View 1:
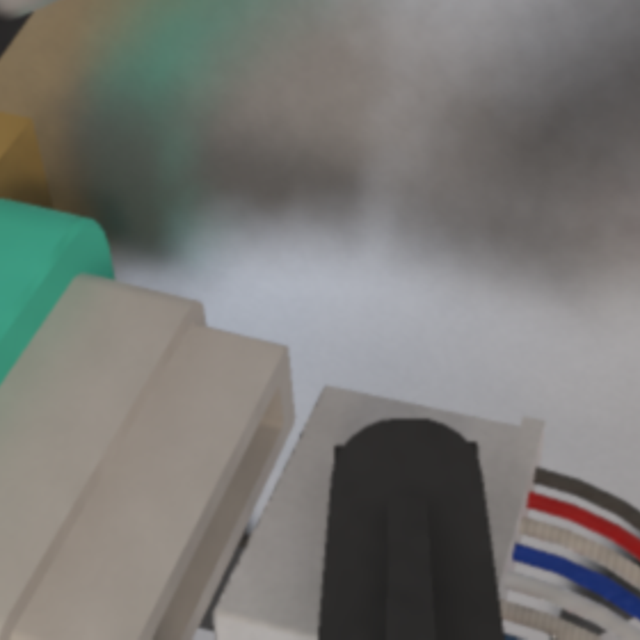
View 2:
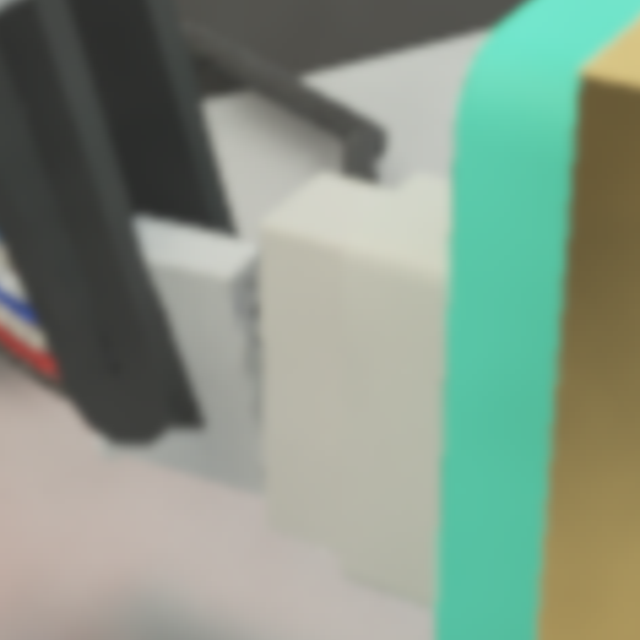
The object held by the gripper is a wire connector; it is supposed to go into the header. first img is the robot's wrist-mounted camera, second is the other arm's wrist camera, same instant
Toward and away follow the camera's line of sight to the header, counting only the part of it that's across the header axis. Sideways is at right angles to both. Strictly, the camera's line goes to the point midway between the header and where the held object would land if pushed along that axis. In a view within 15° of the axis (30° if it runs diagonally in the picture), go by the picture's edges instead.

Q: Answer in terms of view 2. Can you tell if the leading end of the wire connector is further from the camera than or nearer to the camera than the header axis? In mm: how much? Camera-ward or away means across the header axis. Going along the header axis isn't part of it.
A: 2.6 mm further
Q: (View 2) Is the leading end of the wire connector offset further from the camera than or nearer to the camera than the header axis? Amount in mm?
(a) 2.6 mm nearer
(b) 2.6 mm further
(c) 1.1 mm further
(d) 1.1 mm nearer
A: b
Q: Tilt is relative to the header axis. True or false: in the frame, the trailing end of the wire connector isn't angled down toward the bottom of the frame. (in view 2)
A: False
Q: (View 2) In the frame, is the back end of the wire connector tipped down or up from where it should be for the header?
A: down
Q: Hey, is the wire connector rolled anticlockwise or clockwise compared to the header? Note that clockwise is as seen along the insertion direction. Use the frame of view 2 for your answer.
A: Clockwise
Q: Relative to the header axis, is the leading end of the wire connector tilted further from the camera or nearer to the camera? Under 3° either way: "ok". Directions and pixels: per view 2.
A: ok
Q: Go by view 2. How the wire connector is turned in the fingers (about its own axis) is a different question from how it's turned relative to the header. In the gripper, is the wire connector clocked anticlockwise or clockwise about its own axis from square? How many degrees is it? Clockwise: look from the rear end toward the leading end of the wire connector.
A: 9° clockwise
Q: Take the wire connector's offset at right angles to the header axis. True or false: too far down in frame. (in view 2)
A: True
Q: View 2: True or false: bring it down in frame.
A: False
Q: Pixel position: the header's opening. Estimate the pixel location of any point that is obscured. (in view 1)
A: [219, 530]
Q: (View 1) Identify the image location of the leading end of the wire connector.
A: [274, 509]
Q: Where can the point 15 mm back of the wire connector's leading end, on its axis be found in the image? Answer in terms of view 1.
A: [445, 550]
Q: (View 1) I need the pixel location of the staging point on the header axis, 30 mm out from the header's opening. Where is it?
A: [573, 631]
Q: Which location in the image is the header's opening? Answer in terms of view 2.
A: [294, 356]
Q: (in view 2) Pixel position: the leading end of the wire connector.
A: [267, 377]
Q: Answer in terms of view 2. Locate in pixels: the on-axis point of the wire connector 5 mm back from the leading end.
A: [221, 365]
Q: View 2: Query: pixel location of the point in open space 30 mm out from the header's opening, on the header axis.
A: [31, 277]
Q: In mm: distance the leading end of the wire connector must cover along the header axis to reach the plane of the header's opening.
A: 3.4 mm
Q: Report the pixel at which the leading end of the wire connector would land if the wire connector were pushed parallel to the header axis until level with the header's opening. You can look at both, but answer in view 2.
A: [298, 387]
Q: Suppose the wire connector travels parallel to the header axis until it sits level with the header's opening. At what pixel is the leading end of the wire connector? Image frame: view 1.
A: [237, 499]
